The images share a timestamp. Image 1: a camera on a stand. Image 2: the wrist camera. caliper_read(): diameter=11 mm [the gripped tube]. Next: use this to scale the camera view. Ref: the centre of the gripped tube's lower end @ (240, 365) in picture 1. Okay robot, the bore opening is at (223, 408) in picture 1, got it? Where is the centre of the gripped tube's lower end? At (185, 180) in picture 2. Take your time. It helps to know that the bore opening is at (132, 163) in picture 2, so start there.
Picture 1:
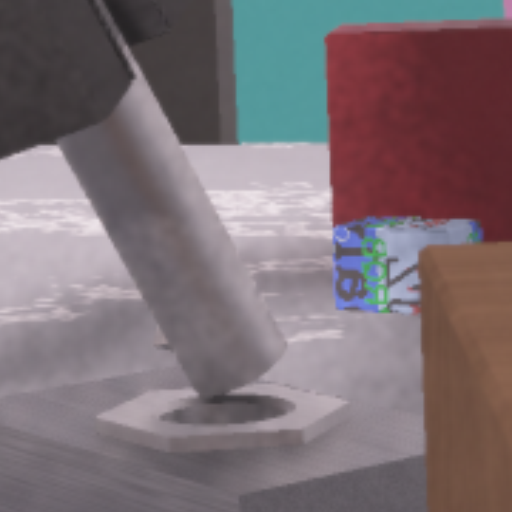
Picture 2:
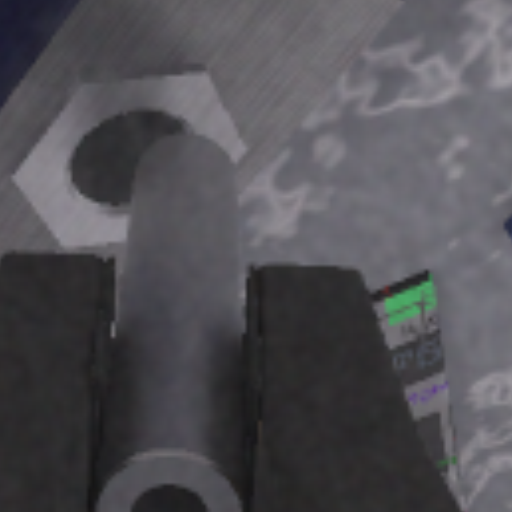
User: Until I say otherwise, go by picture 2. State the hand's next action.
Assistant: Tilt the gripped tube's tail end 12° right and 25° away from the camera, pivoting on its leading end. Move the gripped tube 4 mm left and 2 mm towards the camera. Then push it straight in.
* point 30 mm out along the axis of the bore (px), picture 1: (210, 120)
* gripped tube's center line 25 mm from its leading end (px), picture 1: (130, 165)
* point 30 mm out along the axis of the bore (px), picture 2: (227, 369)
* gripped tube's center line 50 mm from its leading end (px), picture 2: (173, 443)
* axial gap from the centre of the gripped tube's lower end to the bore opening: 4 mm
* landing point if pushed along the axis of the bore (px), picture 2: (175, 158)
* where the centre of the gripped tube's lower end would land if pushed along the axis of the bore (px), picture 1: (241, 399)

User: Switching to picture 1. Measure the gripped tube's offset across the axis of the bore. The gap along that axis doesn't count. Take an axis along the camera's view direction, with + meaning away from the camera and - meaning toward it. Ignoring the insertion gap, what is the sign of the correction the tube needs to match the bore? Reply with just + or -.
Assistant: -

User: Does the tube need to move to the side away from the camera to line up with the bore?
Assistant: No
